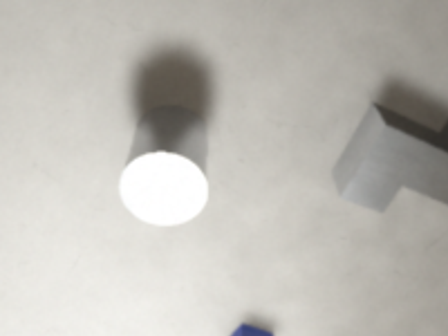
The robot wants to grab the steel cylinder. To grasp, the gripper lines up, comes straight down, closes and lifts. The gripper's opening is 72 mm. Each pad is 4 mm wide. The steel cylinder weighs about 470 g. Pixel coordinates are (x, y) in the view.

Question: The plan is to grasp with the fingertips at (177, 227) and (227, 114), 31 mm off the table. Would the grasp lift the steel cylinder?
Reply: No
